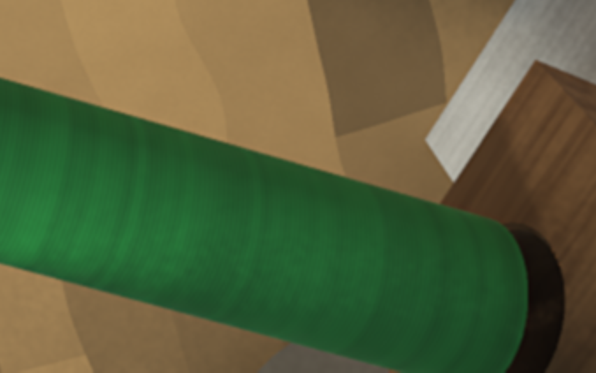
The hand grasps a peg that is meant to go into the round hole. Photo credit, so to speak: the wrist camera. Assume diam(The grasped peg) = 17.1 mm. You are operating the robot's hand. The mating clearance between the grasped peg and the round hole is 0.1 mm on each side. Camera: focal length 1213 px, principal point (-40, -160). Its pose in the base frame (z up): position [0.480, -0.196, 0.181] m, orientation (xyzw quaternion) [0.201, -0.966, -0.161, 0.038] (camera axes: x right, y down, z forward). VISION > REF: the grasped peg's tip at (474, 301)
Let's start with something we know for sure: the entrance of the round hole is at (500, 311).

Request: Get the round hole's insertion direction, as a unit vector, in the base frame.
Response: [-1.00, 0.00, 0.00]
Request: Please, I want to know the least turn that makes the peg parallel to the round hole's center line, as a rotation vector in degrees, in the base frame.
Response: [0, 0, -5]
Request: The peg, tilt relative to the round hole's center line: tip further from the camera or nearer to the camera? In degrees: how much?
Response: 3 degrees nearer
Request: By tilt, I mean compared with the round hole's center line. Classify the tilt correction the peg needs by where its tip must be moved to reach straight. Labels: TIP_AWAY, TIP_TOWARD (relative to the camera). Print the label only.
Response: TIP_AWAY
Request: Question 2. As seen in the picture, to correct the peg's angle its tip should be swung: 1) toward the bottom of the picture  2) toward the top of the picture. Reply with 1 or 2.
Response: 1
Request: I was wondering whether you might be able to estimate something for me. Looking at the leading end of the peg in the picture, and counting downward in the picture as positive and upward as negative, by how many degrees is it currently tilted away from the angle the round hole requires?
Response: -5°
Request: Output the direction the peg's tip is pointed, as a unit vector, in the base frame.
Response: [-1.00, -0.09, 0.00]
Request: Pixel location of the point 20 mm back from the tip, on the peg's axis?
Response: (295, 251)
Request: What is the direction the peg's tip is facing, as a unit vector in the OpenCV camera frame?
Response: [0.95, 0.29, 0.11]
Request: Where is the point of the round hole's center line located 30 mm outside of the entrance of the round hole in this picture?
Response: (243, 214)
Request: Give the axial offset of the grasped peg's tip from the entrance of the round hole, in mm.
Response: 3
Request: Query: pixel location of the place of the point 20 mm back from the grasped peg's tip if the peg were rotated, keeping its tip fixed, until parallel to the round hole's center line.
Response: (304, 237)
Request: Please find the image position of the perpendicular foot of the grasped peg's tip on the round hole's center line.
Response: (474, 301)
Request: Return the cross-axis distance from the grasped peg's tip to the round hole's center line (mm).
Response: 0
